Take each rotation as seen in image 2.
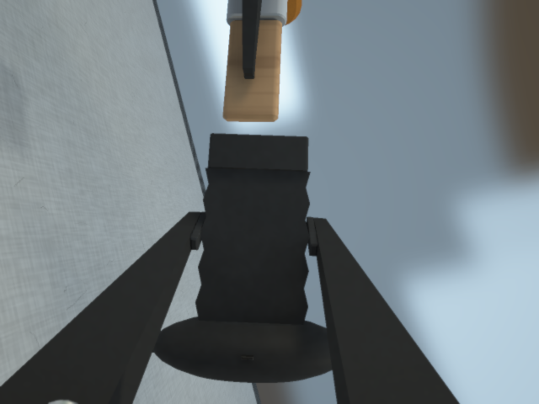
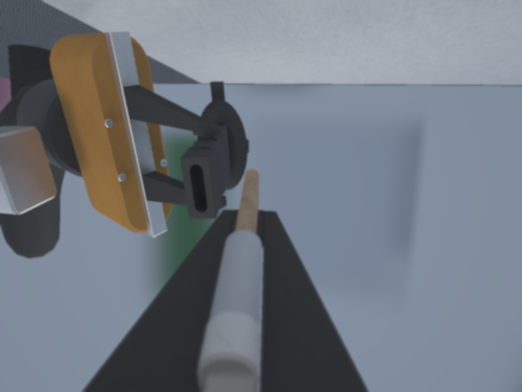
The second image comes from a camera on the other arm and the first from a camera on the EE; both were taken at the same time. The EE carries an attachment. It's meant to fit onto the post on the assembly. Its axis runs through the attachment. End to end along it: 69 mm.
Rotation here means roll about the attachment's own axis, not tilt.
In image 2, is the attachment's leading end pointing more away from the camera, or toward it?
toward
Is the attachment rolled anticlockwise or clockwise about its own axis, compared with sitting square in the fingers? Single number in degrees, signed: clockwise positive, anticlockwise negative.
0
